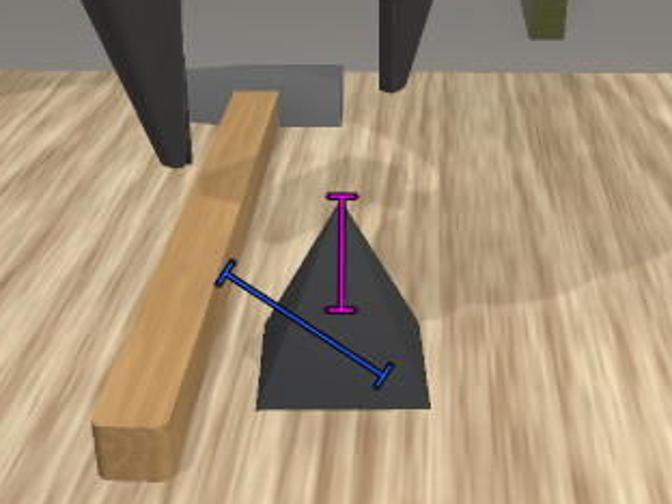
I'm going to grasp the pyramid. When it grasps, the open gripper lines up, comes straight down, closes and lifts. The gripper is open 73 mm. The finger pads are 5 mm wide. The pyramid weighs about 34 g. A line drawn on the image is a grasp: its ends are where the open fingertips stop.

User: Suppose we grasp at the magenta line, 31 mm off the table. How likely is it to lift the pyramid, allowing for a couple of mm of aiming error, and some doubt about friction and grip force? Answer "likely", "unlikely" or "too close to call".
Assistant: likely
